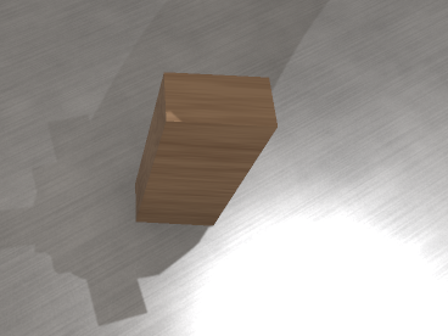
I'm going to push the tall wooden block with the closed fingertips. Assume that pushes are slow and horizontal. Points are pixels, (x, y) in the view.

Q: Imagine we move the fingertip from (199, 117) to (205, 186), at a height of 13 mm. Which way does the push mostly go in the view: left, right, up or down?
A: down

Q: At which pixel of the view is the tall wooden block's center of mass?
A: (192, 160)

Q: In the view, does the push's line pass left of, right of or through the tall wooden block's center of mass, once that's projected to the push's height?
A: Right of it

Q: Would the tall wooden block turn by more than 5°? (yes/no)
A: yes
